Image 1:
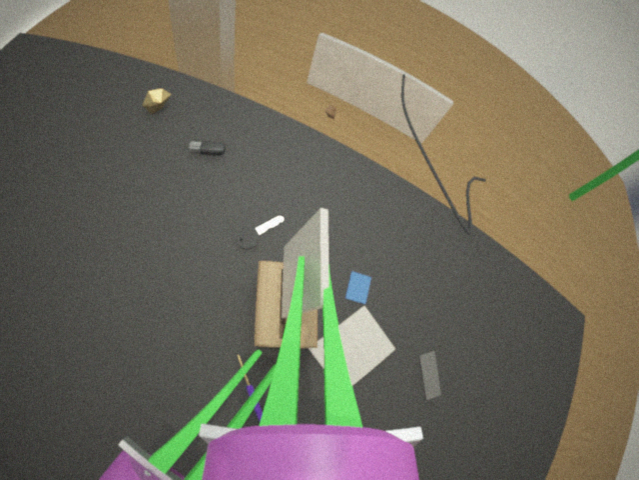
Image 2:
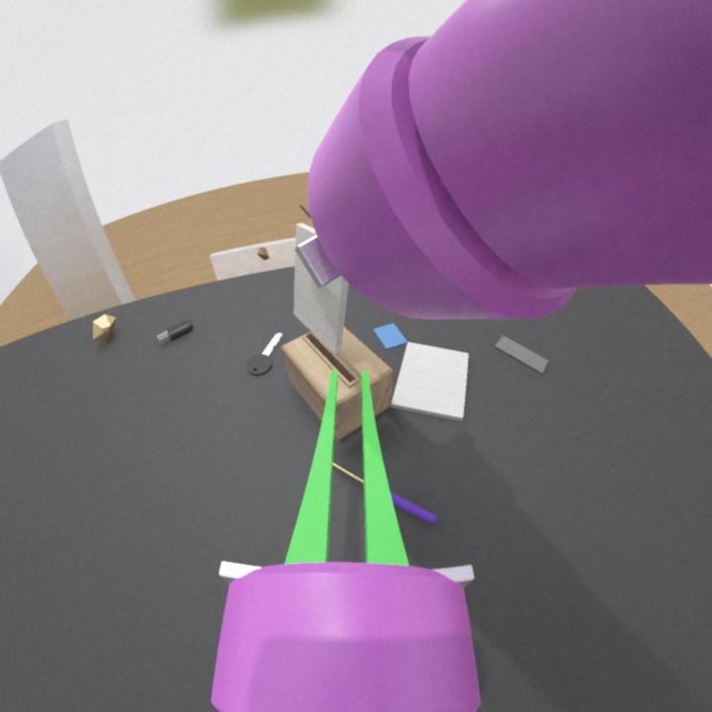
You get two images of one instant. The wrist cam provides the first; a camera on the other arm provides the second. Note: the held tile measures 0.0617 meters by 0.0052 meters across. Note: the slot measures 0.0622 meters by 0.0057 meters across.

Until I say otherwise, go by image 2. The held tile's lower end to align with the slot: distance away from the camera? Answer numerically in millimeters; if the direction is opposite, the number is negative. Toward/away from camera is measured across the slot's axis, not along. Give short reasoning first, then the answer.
Bottom at [315, 332], slot at [328, 355]
Gap along the axis ≈ 12.3 mm
Pushed straight in, it lands at [317, 343]
Its miss has a component of 14.0 px further from the camera
Scale that way ≈ 0.9 px/mm
Offset = 14.0 / 0.9 = 15.6 mm
Final answer: -15.6

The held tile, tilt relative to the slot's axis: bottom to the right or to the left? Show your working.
Bottom at [315, 332]
30 mm back along its center line: [317, 297]
If it were straight, that would be at [310, 300]
The difference has a component of 7.4 px to the right
At about 1.4 px/mm, that's 7.4 / 1.4 = 5.3 mm
Its upper end leans asin(5.3 / 30) = 10° that way, so its bottom points to the left
Final answer: Left

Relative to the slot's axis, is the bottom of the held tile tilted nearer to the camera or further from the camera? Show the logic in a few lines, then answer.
If it were straight, the held tile would be seen about 49° from end-on
It's seen about 56° from end-on
Its upper end leans 56 - 49 = 7° further from the camera, so its bottom points nearer to the camera
Final answer: Nearer
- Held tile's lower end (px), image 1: [285, 281]
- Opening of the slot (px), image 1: [283, 303]
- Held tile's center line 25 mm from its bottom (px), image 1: [295, 274]
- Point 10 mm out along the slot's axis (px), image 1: [284, 301]
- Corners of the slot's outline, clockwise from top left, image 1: [281, 268], [287, 269], [285, 339], [279, 338]
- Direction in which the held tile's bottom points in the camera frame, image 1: [-0.41, 0.33, 0.85]
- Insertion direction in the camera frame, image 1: [-0.21, 0.33, 0.92]
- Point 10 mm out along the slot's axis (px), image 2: [327, 346]
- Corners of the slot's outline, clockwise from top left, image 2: [305, 335], [311, 332], [356, 378], [349, 382]
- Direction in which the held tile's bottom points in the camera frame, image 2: [-0.11, 0.79, 0.61]
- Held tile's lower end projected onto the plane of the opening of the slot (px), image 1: [284, 284]

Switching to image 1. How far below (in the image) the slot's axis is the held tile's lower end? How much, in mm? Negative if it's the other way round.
-17.1

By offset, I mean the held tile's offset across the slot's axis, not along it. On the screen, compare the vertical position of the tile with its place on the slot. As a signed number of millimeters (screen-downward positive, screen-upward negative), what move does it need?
+17.1 mm
